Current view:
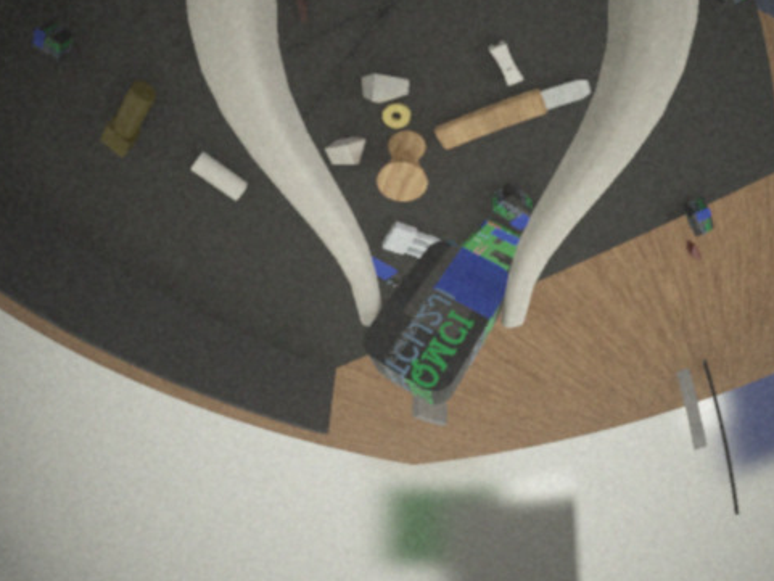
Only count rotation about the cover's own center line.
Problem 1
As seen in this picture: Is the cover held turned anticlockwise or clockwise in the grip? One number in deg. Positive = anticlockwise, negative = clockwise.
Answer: -31
